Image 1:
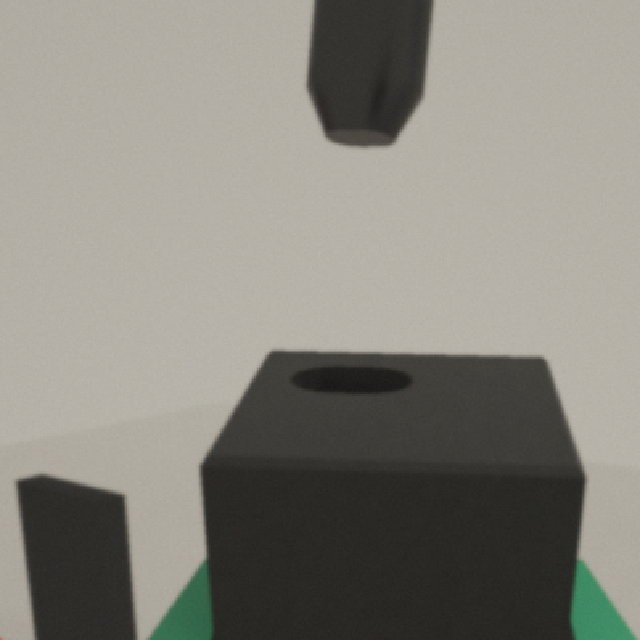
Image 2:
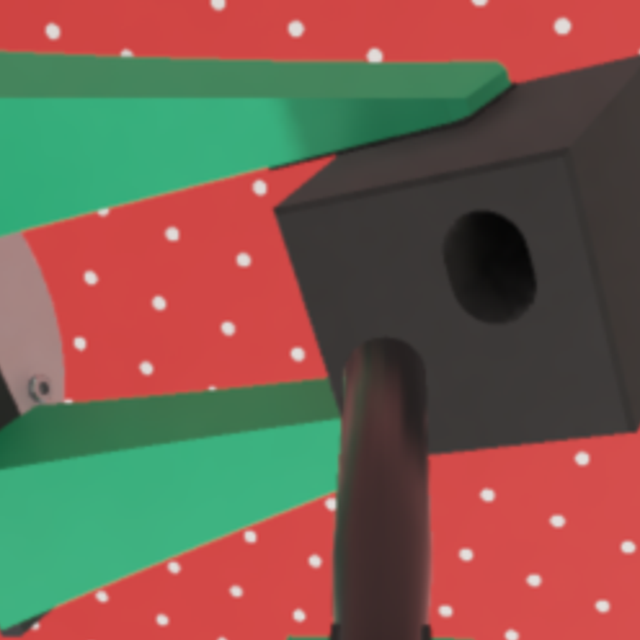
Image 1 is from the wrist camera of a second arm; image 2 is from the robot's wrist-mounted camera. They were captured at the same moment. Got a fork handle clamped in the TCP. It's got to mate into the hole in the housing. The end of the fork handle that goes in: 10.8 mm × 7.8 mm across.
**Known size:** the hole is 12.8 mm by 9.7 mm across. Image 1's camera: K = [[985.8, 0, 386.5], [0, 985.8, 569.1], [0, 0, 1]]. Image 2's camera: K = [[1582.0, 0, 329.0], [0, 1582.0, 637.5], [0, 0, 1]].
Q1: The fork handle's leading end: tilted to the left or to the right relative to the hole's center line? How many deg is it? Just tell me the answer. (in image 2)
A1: 21.0° left
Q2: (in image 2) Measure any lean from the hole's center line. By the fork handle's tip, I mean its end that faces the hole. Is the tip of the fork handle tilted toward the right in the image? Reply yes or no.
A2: no
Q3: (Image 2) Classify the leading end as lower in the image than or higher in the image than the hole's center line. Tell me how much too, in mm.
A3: 2.2 mm lower
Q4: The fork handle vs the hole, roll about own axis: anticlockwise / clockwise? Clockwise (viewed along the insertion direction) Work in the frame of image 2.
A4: Clockwise
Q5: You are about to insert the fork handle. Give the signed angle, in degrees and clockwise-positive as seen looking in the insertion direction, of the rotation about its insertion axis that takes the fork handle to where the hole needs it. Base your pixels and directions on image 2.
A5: -18.8°
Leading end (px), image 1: [359, 139]
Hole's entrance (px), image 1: [351, 379]
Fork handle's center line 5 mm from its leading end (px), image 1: [365, 80]
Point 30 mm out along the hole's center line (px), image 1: [350, 52]
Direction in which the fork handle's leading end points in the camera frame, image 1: [-0.11, 0.99, 0.12]
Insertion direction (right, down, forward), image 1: [-0.01, 0.89, 0.46]
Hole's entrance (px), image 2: [489, 268]
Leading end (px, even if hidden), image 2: [384, 372]
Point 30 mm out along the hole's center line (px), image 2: [387, 388]
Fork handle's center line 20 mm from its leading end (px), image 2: [383, 469]
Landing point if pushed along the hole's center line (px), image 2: [462, 283]
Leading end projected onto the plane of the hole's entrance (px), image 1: [360, 389]
